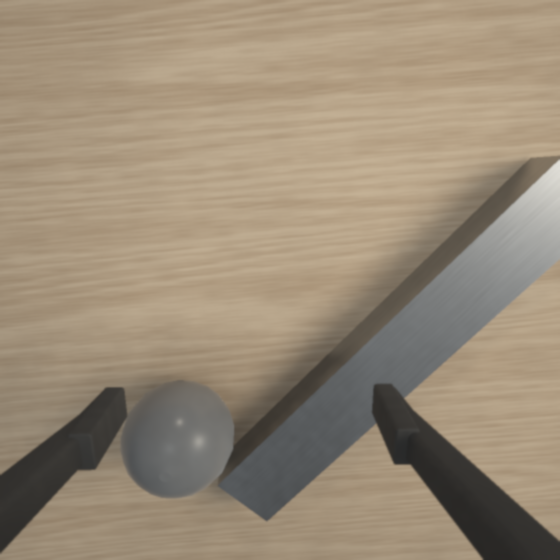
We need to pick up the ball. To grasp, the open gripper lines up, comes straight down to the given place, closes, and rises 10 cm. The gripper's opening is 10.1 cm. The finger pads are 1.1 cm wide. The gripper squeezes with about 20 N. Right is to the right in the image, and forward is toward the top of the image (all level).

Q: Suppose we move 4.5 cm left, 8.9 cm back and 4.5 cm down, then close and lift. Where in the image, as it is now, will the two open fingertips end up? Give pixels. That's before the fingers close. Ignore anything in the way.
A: (91, 496) and (266, 492)

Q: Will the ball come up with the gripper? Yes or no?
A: No
